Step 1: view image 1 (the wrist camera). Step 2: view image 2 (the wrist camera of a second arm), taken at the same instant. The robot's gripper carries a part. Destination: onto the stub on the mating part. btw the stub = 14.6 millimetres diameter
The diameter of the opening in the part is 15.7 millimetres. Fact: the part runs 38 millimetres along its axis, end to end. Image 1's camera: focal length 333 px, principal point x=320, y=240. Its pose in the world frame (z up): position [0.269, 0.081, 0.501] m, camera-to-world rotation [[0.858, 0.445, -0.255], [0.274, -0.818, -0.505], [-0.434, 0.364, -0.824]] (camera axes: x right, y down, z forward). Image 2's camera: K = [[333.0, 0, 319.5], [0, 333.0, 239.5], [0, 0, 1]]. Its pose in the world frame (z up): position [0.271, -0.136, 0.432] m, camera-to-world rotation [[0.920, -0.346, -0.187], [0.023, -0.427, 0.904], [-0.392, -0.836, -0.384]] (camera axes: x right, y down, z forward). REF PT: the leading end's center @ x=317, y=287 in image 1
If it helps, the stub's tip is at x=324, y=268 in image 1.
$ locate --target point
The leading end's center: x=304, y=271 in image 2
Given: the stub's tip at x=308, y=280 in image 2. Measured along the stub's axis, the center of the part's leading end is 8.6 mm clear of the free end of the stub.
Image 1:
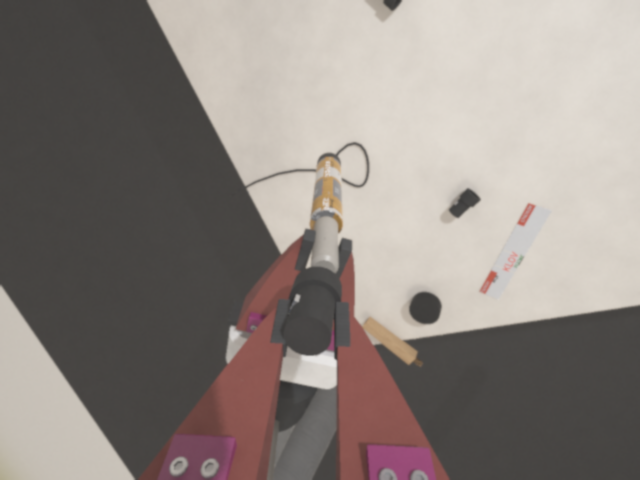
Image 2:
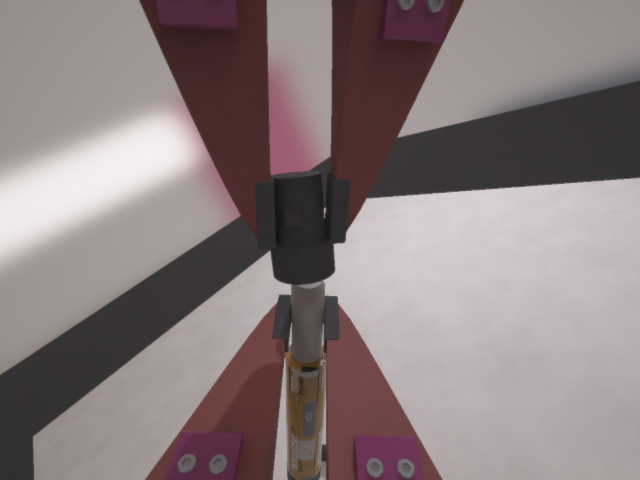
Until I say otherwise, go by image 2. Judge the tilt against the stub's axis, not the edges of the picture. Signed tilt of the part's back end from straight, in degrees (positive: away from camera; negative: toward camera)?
+11°
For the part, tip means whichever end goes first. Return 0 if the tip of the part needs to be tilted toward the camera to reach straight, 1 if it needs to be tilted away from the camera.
1
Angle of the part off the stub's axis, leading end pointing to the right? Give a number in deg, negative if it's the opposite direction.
6
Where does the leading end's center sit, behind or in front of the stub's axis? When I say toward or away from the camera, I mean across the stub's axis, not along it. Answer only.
In front
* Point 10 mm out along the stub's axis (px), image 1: x=323, y=281
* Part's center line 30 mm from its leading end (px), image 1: x=309, y=324
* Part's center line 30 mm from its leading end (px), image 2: x=297, y=196
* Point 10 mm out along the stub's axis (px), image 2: x=308, y=260
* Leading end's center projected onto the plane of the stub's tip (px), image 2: x=304, y=289
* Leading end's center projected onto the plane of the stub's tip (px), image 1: x=318, y=276
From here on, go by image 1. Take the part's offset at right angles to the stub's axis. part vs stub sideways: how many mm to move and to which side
2.7 mm, right
